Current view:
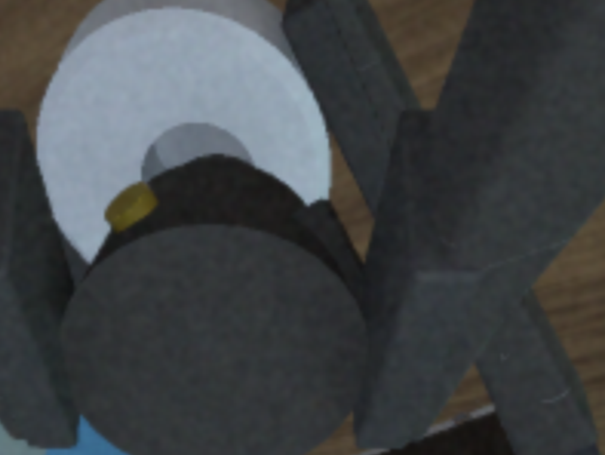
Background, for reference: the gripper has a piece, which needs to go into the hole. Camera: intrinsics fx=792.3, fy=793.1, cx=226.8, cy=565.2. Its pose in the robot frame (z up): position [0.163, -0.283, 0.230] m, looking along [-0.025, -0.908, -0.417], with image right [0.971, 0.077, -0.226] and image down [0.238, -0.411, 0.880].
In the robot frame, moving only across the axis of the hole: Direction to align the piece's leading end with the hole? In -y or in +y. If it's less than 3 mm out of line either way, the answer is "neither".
neither
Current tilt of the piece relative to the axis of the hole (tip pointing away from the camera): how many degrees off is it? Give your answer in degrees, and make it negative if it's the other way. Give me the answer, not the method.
0.8
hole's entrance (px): [199, 183]
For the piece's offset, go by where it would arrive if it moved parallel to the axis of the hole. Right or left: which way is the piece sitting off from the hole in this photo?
right
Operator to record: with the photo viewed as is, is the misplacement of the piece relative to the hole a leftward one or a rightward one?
Rightward
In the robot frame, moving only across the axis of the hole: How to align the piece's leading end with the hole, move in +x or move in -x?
-x
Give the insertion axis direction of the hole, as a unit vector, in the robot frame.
[-0.14, -0.22, -0.97]
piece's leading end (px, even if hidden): [218, 211]
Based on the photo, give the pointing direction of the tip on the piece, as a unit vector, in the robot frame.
[-0.20, -0.22, -0.95]
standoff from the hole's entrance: 7 mm
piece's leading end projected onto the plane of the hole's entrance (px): [221, 188]
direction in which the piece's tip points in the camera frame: [0.01, -0.79, 0.61]
